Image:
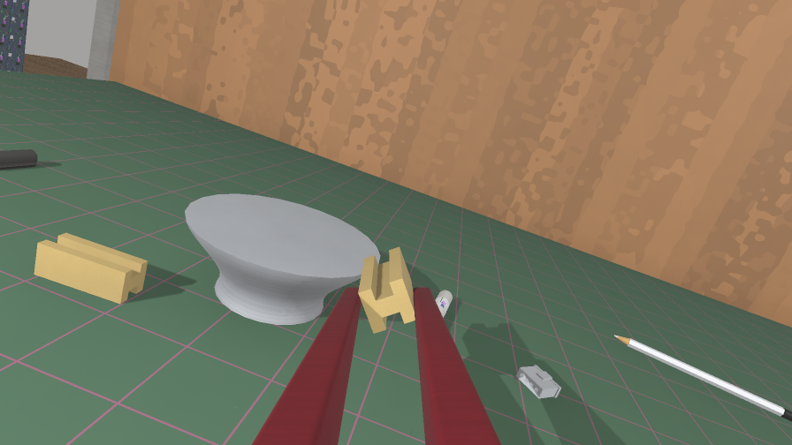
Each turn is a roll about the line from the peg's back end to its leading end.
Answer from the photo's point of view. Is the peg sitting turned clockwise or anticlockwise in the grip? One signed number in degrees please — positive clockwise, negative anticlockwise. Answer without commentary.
-19
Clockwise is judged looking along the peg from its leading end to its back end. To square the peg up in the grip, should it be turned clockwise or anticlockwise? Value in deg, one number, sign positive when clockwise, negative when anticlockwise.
-19
